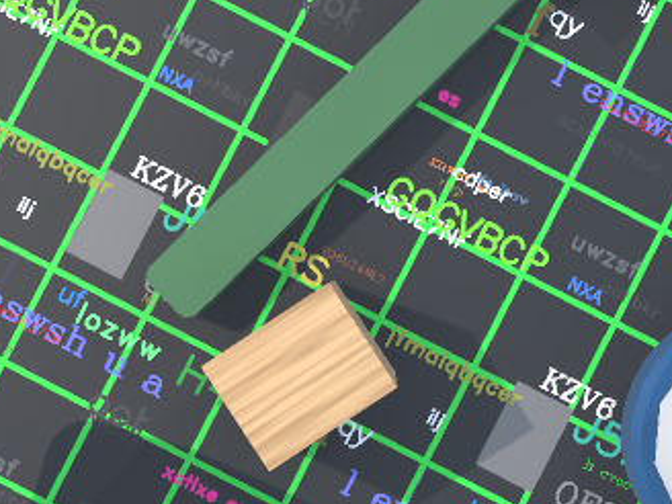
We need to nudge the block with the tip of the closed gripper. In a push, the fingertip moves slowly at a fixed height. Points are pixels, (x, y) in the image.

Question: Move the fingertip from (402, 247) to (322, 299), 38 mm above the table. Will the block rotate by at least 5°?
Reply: Yes
